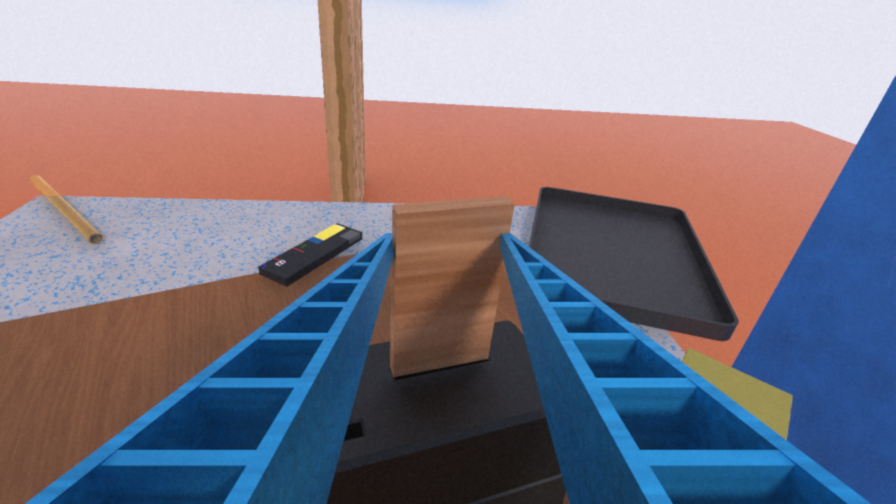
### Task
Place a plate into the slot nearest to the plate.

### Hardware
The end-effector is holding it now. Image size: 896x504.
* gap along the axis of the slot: 2.9 mm
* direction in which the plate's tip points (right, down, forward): [-0.08, 0.85, 0.52]

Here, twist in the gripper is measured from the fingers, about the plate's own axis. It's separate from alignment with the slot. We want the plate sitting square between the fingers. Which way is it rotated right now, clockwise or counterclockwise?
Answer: Right now it's rotated counterclockwise, by 19°.
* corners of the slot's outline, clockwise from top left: (391, 368), (482, 350), (488, 359), (395, 378)

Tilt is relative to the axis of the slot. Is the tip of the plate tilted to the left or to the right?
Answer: The tip is tilted to the left.

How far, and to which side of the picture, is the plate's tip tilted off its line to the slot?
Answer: 2° to the left
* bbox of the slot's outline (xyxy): [391, 350, 488, 378]
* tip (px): (439, 362)

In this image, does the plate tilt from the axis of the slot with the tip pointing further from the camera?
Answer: yes

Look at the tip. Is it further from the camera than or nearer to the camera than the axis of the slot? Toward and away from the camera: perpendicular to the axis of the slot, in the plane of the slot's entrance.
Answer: nearer
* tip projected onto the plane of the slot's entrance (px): (439, 369)

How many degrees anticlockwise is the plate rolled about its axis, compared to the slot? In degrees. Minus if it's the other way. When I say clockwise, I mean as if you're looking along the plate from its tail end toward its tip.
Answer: -1

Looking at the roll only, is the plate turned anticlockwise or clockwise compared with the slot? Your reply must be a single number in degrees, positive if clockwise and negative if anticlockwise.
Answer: 1
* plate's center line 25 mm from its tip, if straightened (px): (442, 296)
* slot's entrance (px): (441, 363)

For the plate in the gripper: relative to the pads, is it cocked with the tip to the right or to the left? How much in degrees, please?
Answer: left, 5 degrees
